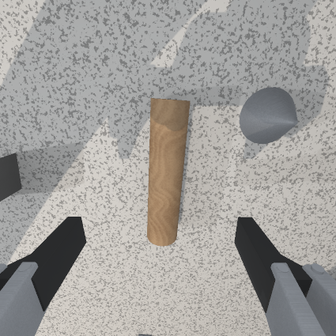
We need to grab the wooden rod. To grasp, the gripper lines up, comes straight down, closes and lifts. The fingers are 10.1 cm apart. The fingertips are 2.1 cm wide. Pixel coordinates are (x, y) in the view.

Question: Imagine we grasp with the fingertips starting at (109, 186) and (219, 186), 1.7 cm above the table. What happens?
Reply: It's held firmly, and lifts cleanly.
